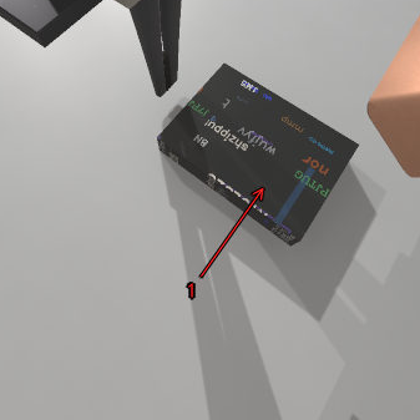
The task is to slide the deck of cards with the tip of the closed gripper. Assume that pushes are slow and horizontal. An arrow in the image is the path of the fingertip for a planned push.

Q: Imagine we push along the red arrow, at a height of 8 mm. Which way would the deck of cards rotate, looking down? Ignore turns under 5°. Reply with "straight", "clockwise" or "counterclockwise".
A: counterclockwise
